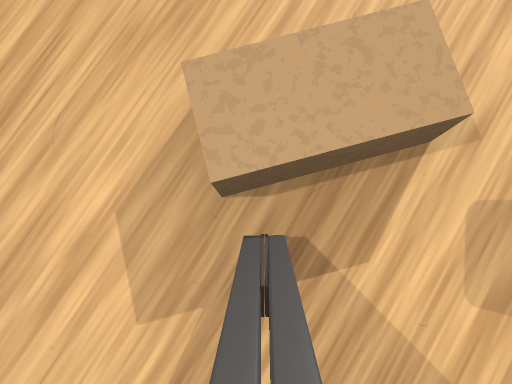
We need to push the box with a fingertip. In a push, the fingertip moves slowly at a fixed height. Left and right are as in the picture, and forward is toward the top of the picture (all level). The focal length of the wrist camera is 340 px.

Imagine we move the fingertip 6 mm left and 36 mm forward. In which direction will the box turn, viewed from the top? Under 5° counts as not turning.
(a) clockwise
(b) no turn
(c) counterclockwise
a

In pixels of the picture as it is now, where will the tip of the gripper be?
(246, 146)
